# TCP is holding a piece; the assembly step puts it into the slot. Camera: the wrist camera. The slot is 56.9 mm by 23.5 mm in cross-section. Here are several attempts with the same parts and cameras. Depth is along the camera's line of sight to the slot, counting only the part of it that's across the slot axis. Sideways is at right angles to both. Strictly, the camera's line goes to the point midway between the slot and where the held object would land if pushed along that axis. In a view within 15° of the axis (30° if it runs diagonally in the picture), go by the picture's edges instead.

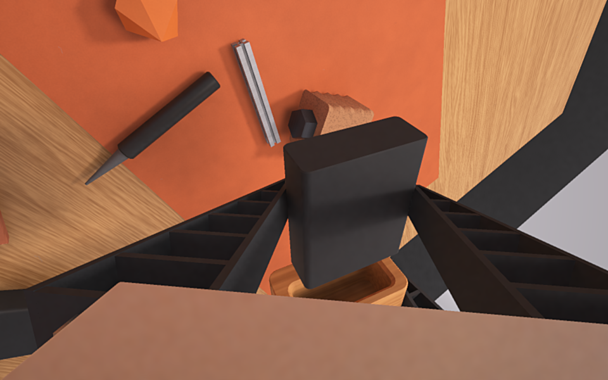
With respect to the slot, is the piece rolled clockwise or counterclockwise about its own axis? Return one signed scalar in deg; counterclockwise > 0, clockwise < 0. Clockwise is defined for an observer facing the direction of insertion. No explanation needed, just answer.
0
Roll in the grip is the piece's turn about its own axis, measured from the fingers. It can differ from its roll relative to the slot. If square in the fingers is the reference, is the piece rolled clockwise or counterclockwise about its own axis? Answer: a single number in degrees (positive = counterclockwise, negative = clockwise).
31
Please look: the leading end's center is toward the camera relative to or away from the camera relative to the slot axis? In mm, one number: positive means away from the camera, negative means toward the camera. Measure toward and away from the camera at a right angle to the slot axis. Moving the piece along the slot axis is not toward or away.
-0.4
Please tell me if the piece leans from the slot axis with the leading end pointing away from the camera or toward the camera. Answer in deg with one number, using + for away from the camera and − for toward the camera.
0

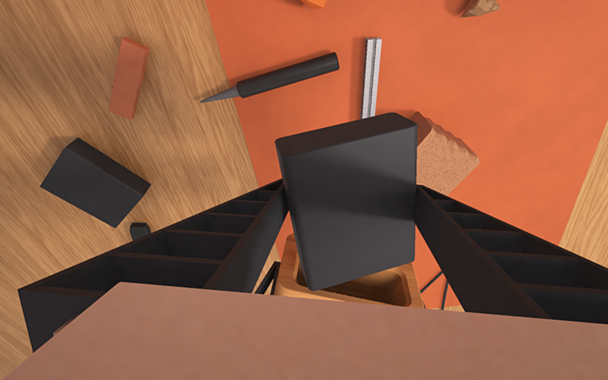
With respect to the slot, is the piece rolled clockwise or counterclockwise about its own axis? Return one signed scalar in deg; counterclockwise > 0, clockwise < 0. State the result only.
19
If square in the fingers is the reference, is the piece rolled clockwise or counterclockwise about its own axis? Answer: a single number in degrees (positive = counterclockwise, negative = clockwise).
20
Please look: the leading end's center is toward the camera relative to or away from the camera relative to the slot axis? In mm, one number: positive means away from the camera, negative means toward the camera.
0.1

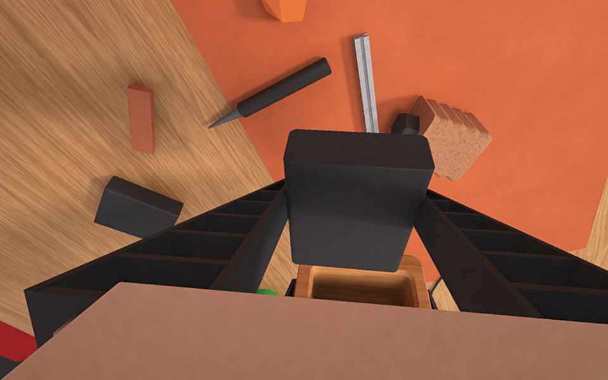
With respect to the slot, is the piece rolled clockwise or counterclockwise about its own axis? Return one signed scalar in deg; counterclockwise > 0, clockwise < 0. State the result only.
0
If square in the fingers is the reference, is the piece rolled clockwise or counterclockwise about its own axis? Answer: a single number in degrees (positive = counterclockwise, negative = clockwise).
0
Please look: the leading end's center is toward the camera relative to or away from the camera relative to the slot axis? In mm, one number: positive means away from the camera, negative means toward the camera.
2.9
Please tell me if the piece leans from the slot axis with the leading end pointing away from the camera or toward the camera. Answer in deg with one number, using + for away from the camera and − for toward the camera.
7

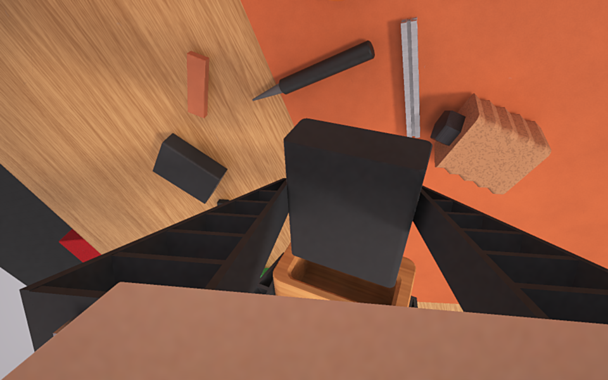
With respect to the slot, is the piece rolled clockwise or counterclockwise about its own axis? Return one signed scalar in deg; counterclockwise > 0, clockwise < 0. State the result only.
0
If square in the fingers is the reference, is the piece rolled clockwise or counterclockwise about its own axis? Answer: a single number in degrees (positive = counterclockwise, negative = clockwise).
-17
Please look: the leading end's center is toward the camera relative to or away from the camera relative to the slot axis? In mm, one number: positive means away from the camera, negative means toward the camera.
0.6
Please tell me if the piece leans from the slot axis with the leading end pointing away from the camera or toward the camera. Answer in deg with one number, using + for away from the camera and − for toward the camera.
0

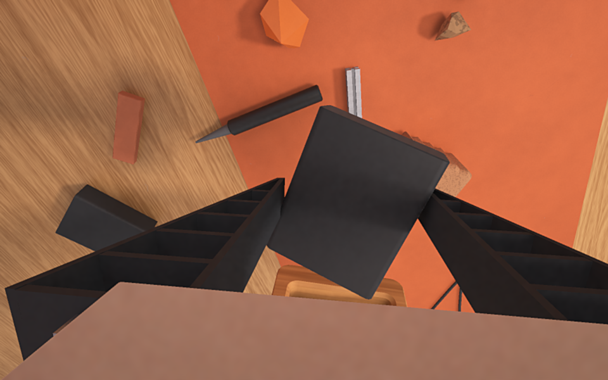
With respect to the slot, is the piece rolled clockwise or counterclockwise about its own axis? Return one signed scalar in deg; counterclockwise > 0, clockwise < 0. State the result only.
-13
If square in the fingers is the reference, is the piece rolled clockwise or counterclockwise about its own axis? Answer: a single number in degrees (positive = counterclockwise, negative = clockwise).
-11
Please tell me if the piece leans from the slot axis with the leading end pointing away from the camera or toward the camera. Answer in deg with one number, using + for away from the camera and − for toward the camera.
-10

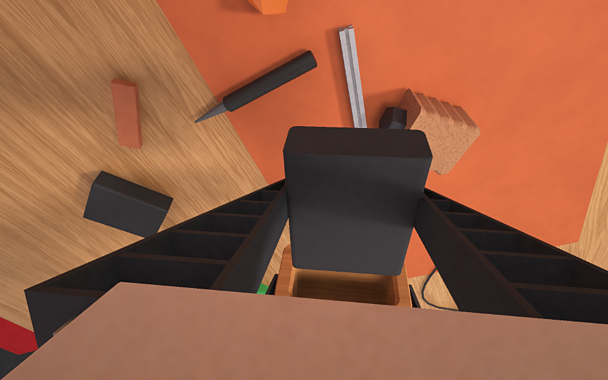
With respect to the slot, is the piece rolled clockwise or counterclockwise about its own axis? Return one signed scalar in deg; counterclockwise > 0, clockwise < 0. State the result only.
0
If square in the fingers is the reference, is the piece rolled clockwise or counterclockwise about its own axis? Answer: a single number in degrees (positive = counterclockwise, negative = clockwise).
0
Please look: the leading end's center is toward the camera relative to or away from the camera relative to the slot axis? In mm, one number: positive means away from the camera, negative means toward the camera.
0.8
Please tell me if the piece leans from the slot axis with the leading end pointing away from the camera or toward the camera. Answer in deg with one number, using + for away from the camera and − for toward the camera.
0

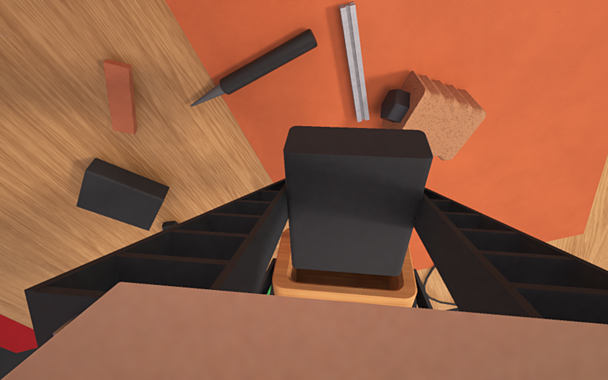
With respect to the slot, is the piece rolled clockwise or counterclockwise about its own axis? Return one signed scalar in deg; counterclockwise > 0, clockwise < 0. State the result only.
0
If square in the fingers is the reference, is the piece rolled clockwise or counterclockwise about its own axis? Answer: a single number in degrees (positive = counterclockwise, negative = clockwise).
0
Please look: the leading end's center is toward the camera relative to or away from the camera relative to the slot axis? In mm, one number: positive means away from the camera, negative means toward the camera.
0.0
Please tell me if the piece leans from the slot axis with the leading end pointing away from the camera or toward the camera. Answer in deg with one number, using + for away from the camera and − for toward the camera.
0
